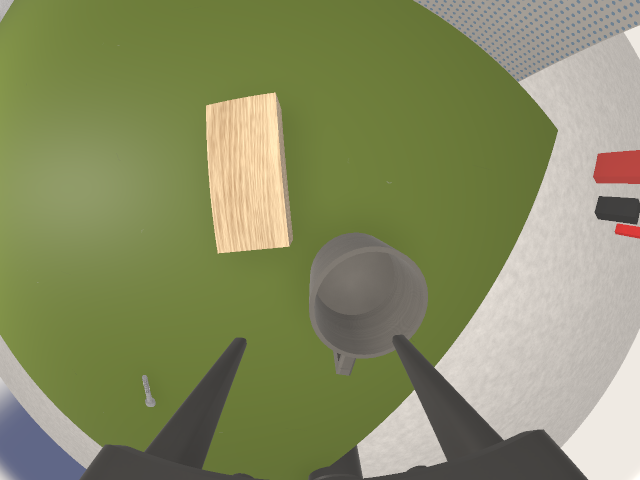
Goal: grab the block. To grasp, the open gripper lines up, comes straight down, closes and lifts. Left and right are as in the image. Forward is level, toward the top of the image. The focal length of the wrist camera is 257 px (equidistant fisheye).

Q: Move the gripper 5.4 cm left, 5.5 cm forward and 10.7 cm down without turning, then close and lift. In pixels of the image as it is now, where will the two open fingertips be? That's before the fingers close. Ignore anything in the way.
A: (215, 221) and (298, 219)

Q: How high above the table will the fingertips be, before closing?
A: 1.2 cm

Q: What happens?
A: It's held firmly, and lifts cleanly.

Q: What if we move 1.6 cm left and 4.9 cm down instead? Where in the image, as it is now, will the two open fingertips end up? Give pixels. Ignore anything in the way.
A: (240, 305) and (349, 305)

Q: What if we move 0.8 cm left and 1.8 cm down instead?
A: (240, 325) and (369, 325)
